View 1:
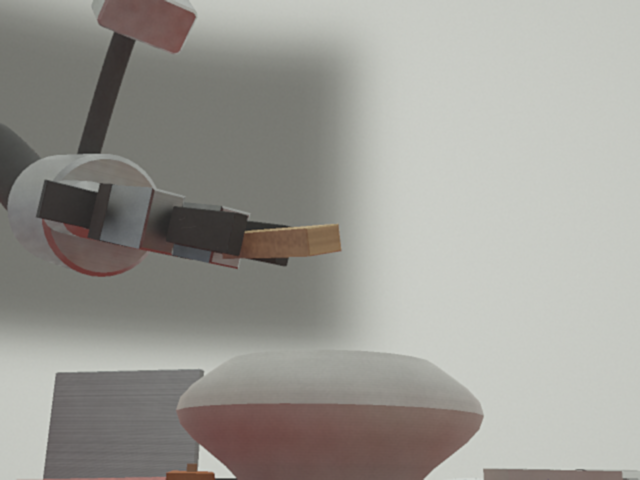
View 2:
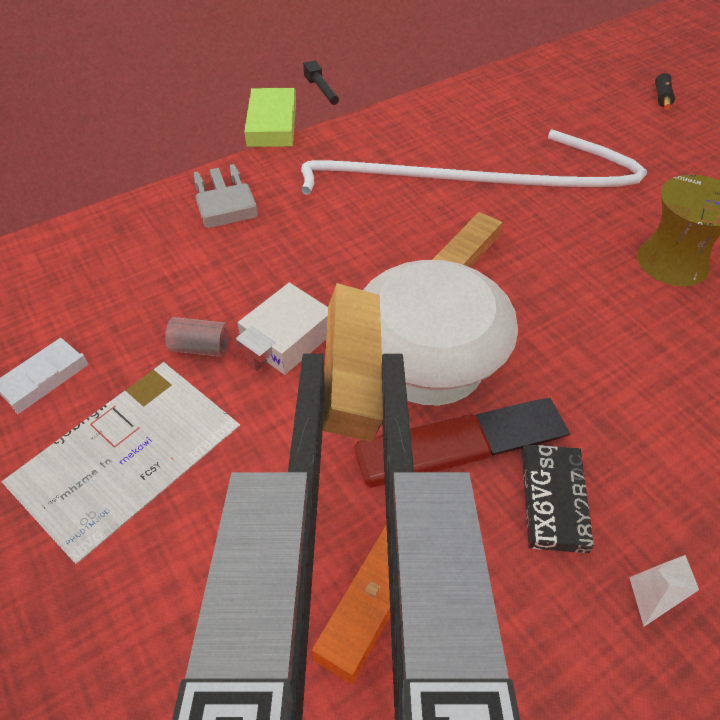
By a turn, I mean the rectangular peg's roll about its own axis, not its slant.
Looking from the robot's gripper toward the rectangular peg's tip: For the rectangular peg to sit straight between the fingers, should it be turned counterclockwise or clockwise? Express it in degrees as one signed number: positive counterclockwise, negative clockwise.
18
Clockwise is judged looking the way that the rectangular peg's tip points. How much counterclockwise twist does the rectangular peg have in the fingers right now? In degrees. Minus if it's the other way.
-18
